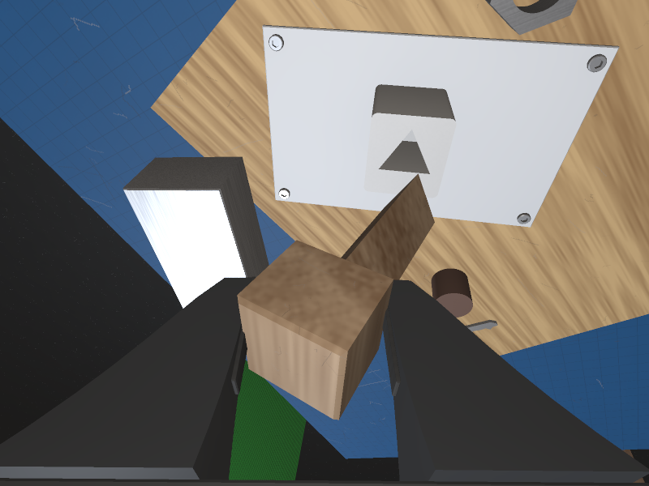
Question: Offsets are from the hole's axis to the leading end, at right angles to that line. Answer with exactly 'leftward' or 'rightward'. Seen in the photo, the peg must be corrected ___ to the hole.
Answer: leftward
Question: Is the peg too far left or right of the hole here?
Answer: right
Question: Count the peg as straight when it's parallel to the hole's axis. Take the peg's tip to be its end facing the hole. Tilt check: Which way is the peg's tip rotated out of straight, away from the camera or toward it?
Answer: The tip is rotated 7.0° away from the camera.
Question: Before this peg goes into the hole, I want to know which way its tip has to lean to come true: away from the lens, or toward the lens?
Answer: Toward the lens
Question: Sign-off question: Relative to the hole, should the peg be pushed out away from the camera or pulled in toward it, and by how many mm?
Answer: In toward the camera, 9 mm
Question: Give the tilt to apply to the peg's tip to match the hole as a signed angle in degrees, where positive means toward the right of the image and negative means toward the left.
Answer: -20.9°
